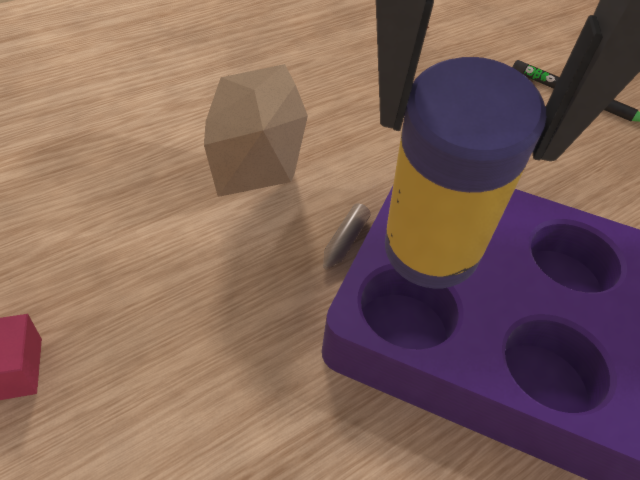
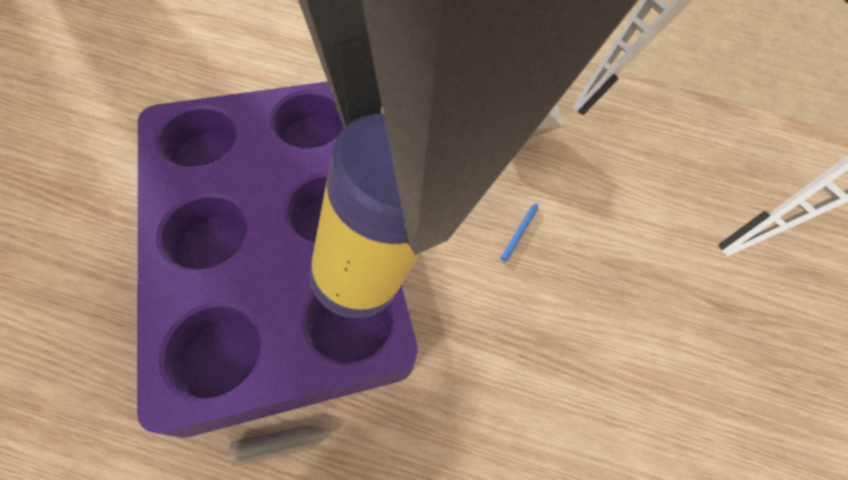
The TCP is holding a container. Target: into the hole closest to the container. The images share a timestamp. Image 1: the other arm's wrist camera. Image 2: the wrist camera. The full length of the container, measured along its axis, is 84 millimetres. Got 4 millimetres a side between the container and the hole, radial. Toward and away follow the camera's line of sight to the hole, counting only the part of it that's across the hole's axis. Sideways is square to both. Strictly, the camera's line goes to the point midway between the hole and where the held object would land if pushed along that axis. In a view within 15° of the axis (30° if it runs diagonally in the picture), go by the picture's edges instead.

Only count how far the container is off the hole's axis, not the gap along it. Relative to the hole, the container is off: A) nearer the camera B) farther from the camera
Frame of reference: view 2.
B
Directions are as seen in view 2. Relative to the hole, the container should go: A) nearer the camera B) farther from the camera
A
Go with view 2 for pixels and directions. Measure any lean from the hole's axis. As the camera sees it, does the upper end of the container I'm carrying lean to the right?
Yes
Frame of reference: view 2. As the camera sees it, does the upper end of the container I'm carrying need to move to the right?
No
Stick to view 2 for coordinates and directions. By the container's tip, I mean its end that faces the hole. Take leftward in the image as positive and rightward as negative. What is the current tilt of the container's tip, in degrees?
13°
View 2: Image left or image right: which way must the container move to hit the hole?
Image left
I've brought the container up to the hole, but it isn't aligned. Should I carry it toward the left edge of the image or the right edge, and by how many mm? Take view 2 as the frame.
The left edge, 6 mm
